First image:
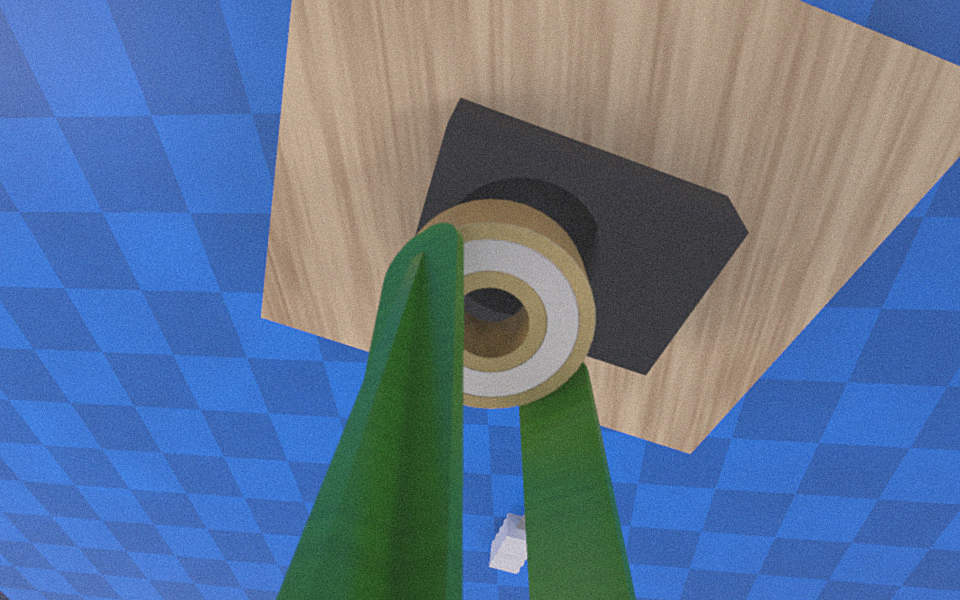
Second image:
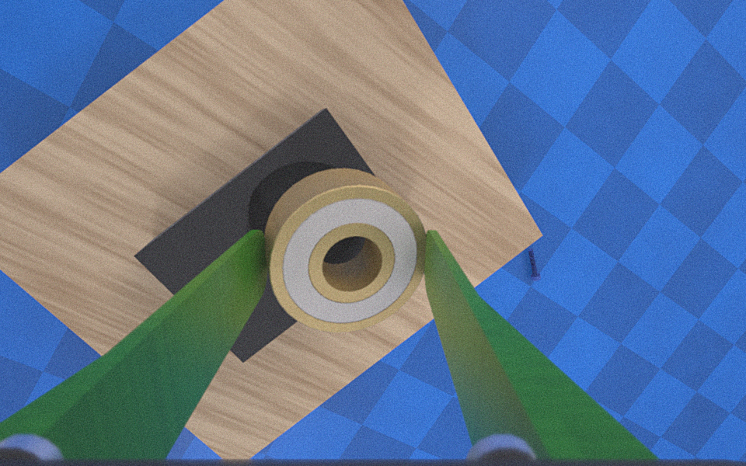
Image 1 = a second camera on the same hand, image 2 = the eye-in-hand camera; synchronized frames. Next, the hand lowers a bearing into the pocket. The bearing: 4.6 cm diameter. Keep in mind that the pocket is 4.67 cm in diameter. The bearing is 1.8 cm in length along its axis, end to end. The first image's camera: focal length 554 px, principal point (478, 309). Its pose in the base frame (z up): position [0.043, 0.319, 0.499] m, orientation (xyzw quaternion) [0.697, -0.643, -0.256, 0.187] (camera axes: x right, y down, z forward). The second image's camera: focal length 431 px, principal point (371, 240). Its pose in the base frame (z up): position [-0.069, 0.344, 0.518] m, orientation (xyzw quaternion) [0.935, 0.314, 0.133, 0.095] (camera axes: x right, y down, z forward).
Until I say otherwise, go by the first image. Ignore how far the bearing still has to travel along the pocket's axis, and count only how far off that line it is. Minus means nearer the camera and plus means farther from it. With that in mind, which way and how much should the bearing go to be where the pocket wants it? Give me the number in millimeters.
+5.2 mm
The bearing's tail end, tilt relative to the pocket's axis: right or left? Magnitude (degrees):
right, 3°
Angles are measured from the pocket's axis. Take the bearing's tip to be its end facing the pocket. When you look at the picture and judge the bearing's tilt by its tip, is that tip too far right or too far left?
The tip is too far left.
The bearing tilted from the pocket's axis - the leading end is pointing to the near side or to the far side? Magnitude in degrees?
far side, 10°
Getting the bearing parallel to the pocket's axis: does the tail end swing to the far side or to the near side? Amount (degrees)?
far side, 10°
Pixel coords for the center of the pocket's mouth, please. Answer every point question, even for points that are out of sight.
(520, 252)
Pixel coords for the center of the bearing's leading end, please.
(492, 290)
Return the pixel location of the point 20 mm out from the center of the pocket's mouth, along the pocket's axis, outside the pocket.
(516, 290)
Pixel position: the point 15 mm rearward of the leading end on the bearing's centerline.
(490, 318)
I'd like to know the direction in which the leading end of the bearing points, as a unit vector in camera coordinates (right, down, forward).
[0.05, -0.44, 0.89]
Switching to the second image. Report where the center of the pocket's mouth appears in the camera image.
(308, 223)
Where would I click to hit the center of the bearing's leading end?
(338, 239)
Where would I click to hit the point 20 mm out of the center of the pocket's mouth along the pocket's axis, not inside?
(311, 237)
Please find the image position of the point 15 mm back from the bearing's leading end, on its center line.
(350, 260)
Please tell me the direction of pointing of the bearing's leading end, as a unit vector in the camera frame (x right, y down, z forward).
[-0.29, -0.40, 0.87]
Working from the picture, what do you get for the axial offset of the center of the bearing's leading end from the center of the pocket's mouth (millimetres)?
29.0 mm
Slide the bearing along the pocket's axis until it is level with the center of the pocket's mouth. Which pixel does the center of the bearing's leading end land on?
(329, 219)
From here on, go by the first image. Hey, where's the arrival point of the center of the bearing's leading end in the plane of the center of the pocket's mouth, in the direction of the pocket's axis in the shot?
(501, 234)
